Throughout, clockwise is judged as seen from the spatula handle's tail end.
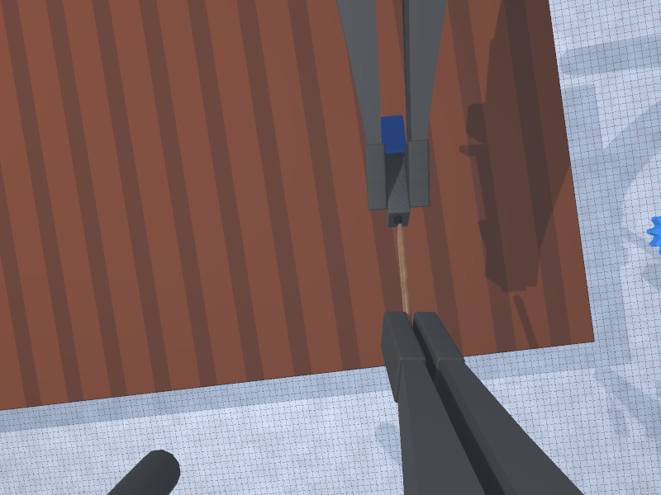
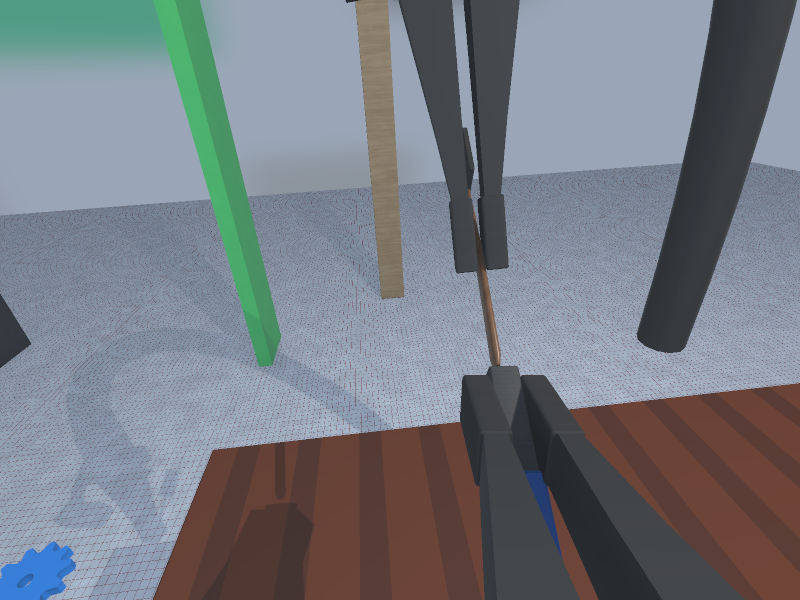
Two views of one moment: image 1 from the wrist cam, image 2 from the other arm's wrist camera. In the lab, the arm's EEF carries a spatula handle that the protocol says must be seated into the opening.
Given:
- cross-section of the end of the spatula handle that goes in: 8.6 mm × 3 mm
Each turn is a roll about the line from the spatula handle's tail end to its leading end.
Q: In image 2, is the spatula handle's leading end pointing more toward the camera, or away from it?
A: toward
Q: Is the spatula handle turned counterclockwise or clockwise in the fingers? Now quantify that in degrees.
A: 9° counterclockwise
